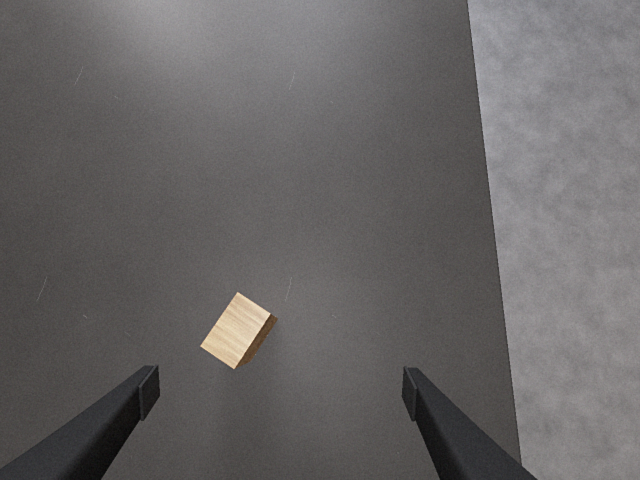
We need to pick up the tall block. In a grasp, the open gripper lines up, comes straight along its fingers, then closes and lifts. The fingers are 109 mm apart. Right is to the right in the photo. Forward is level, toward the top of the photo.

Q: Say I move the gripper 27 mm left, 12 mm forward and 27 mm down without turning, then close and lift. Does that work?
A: No.
